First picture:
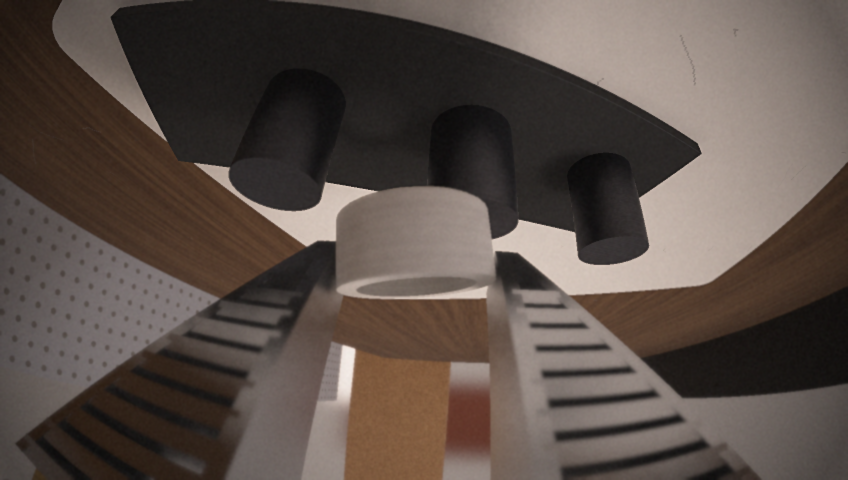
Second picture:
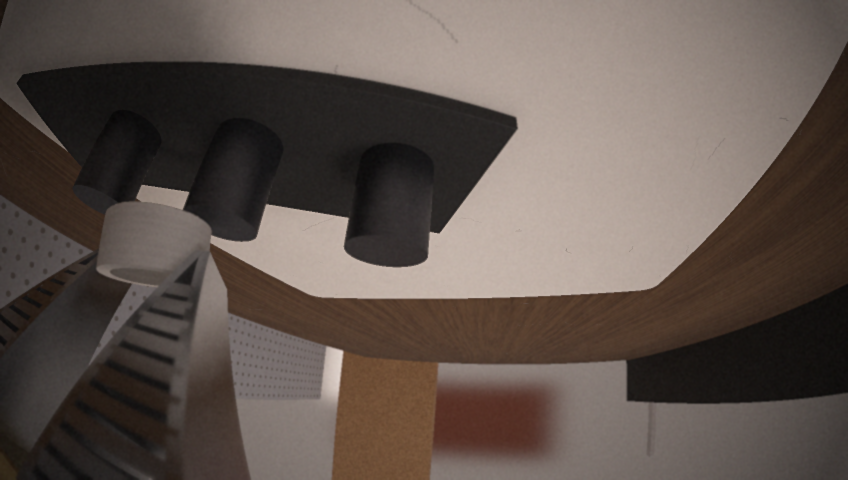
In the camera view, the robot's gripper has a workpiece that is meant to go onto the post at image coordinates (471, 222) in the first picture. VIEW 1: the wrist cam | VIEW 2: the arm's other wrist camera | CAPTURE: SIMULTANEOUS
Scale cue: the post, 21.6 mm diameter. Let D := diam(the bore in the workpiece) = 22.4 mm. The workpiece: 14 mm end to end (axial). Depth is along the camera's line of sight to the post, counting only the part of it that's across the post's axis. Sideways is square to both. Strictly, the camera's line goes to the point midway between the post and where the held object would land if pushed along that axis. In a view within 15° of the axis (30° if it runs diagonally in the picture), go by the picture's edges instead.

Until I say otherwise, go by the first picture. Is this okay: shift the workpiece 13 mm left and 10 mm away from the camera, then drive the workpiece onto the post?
No. That move goes the wrong way. Swing the workpiece's rear end 8° left and 7° toward the camera, pivoting on its leading end. Move the workpiece 13 mm right and 10 mm away from the camera. Then push it straight on.
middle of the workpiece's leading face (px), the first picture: (412, 218)
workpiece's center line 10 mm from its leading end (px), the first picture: (415, 268)
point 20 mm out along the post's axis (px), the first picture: (469, 309)
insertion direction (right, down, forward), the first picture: [0.07, -0.92, 0.39]
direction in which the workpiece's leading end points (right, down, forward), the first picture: [-0.07, -0.96, 0.27]
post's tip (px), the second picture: (219, 224)
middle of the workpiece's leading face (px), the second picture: (158, 224)
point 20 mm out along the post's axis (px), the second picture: (199, 299)
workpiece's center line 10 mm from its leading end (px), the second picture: (153, 263)
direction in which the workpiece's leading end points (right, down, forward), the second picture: [-0.07, -0.96, 0.27]
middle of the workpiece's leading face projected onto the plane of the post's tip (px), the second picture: (164, 206)
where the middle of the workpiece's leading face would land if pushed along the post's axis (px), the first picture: (414, 197)
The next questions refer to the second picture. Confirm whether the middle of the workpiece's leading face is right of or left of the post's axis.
left
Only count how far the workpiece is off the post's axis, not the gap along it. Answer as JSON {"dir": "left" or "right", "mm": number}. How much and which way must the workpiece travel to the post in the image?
{"dir": "right", "mm": 16}
